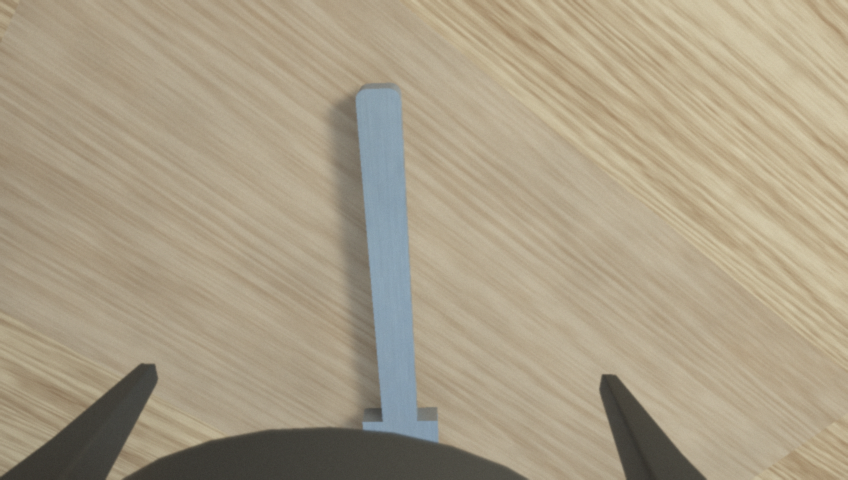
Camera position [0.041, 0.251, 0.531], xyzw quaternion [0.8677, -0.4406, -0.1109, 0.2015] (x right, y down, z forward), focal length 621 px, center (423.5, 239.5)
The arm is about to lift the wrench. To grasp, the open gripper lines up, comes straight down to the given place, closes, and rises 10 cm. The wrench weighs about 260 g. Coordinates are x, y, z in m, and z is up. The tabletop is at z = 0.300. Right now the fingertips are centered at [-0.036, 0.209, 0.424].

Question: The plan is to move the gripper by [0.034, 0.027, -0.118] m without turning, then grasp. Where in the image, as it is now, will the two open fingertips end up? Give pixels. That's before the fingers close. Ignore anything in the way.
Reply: [262, 61] and [532, 67]

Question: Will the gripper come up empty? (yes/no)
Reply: yes
